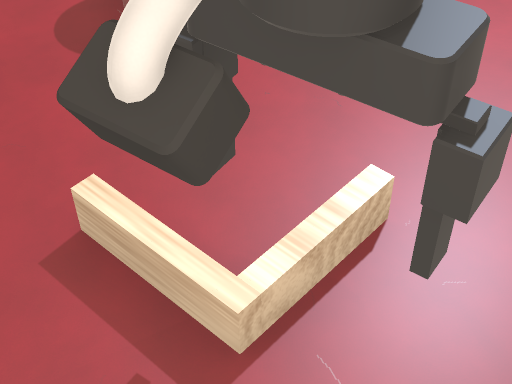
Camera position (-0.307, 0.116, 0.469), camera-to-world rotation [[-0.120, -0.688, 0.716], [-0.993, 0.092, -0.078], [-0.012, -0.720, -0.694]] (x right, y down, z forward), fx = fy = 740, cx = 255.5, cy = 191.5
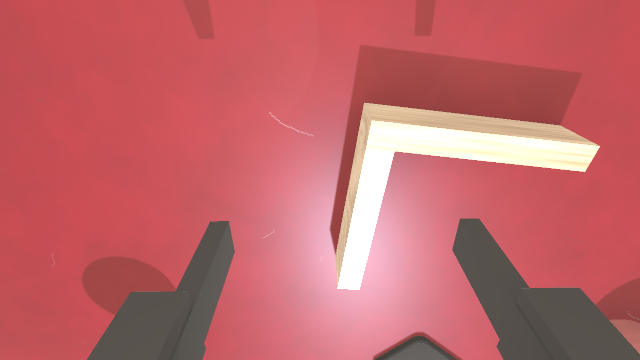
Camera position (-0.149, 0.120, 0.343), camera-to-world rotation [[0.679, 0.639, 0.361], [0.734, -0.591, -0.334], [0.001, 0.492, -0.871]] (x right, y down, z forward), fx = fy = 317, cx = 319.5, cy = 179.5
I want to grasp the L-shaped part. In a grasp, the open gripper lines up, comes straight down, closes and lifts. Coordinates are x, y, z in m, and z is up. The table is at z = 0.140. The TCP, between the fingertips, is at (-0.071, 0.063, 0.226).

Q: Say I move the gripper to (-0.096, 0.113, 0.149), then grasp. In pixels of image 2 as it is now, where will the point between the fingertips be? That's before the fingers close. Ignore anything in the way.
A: (371, 84)

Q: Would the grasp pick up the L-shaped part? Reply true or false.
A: false
